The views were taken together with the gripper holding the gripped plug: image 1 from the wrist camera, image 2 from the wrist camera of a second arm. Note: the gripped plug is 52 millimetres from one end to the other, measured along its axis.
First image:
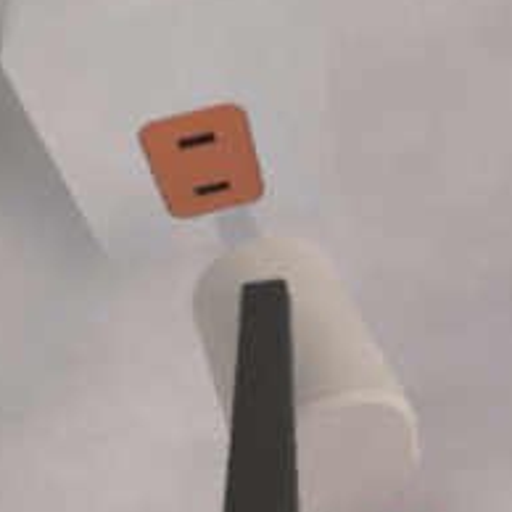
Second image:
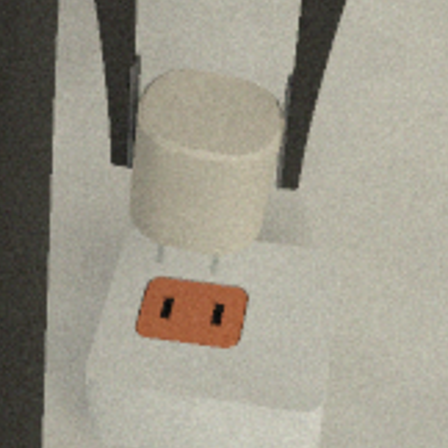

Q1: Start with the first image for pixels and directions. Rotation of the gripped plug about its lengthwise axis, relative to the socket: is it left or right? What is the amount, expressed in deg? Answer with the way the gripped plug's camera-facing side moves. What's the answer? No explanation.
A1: 0.0 deg
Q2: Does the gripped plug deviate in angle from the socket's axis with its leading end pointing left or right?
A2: Left
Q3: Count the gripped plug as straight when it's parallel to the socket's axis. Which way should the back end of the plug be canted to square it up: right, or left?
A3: It should be canted left.
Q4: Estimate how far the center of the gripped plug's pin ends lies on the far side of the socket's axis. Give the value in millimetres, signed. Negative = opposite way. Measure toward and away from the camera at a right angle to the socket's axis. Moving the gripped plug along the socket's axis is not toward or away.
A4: -0.2
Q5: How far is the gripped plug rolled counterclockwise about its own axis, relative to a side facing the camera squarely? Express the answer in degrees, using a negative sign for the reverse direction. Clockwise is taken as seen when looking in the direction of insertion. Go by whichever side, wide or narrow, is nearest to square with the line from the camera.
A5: -4.5
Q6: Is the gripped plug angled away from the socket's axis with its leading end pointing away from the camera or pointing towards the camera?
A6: Away
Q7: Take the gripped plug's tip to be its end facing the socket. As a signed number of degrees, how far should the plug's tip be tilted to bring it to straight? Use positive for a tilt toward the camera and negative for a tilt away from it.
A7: +8.2°
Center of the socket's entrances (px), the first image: [204, 165]
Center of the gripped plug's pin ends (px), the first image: [239, 241]
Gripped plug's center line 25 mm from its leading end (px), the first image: [278, 334]
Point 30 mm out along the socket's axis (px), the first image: [222, 277]
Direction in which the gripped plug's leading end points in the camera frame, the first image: [-0.28, -0.66, 0.69]
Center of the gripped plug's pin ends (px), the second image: [188, 259]
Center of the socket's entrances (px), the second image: [192, 311]
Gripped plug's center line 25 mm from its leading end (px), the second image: [198, 193]
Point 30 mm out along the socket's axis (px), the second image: [191, 223]
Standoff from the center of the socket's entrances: 22.2 mm
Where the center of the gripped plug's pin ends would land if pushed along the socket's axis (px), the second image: [188, 323]
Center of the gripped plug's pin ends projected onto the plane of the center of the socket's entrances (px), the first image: [224, 161]
